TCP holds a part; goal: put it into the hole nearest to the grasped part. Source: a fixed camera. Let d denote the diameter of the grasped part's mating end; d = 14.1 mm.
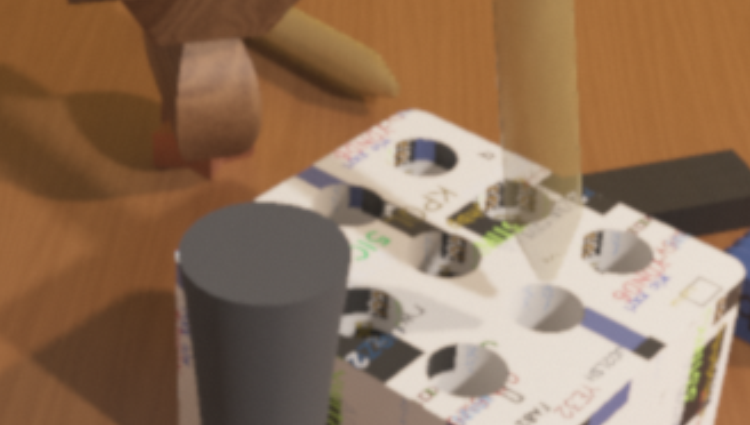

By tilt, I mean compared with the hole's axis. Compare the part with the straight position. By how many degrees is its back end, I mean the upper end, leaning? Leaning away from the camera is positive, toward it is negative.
+12°
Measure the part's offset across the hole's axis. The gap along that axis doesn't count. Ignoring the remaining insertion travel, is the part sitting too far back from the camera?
No.
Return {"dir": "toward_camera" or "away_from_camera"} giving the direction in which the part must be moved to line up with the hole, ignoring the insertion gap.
{"dir": "away_from_camera"}
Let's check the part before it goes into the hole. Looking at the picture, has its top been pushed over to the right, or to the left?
Left
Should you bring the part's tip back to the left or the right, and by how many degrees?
The left, 9°
